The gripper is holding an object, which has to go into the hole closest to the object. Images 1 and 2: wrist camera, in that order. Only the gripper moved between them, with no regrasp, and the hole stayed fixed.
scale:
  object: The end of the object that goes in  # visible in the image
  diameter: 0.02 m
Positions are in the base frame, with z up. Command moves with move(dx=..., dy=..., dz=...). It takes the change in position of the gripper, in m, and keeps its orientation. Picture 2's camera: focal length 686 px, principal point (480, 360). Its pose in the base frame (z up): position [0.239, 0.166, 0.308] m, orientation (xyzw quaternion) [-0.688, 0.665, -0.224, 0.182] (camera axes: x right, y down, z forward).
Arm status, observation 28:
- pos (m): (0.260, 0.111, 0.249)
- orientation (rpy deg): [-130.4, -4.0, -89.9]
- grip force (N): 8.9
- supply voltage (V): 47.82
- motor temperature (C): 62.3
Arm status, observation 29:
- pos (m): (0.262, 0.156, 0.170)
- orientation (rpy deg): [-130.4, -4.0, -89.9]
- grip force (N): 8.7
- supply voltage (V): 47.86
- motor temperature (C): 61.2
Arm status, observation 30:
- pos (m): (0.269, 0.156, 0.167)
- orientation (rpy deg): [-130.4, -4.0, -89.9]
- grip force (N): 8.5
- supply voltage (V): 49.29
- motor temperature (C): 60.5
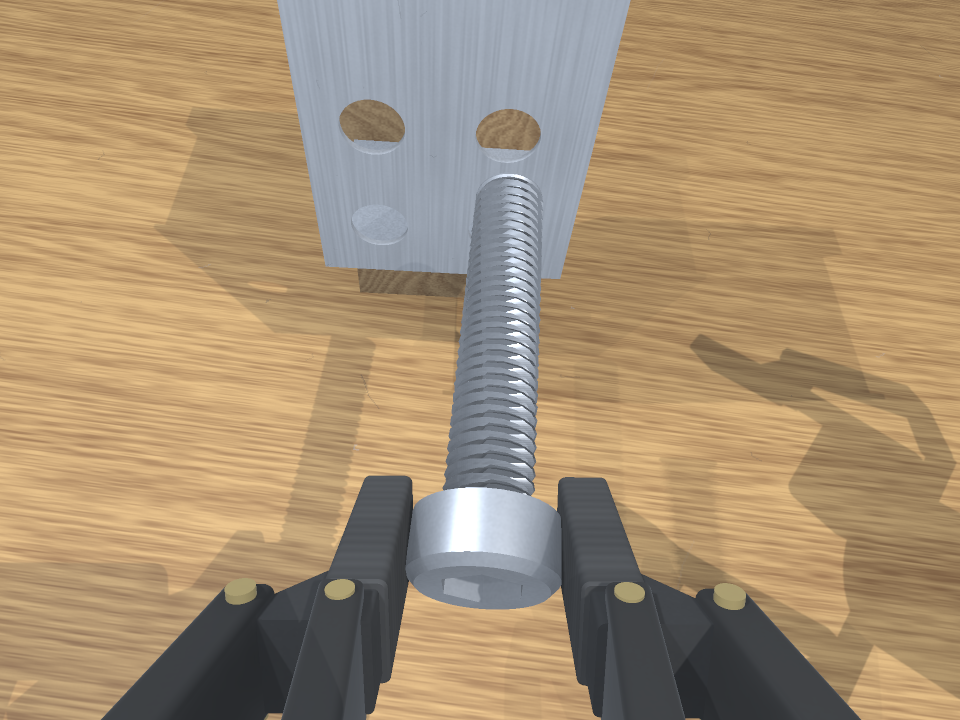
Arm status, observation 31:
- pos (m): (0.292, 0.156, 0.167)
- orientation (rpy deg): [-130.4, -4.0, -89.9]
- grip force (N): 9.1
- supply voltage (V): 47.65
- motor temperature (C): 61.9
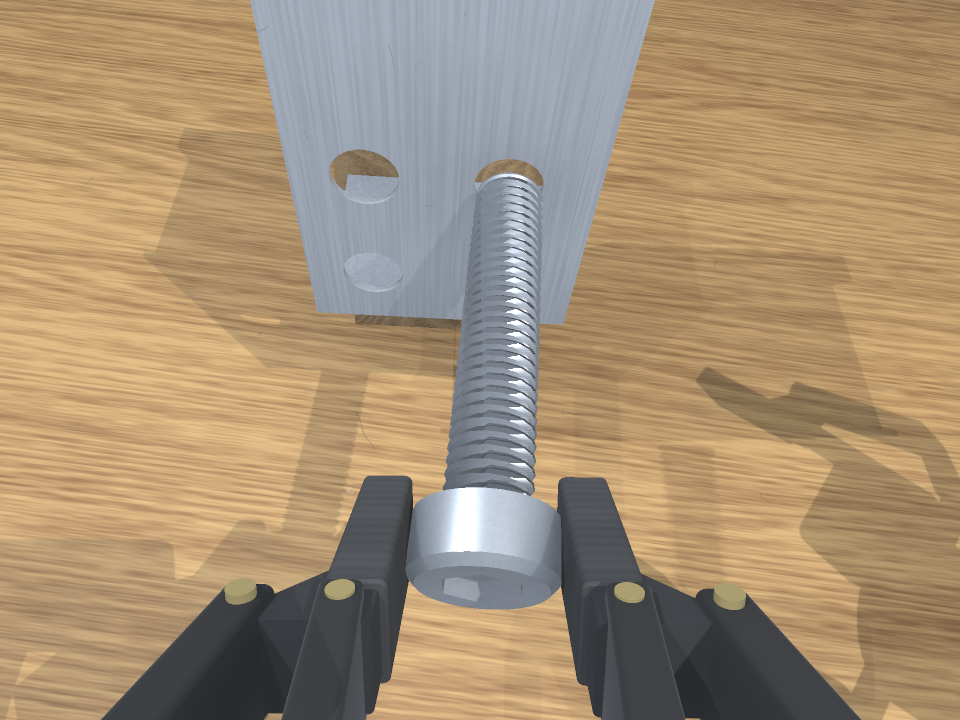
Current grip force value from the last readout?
9.1 N
